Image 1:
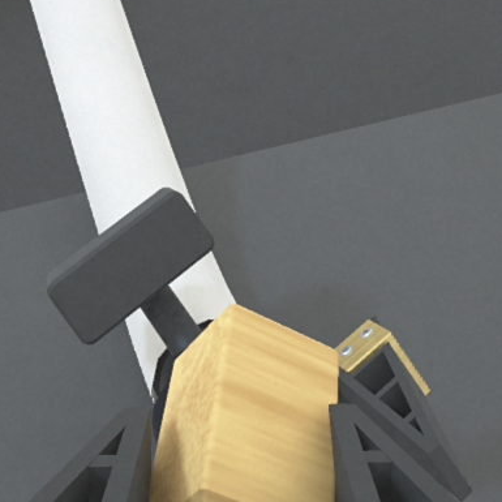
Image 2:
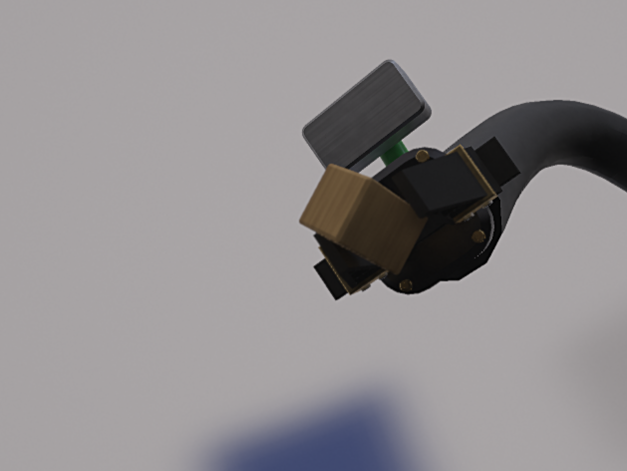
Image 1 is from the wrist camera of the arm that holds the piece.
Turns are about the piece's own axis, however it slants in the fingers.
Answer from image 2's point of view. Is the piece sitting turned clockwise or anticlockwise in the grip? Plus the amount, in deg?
30 degrees anticlockwise

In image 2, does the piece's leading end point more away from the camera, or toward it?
Toward

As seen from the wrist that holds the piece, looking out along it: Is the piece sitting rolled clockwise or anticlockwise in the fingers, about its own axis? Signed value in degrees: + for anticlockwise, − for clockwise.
-30

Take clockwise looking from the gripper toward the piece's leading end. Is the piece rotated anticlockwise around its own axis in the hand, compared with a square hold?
No

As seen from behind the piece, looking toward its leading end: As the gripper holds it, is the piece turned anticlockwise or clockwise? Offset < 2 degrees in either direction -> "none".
Clockwise
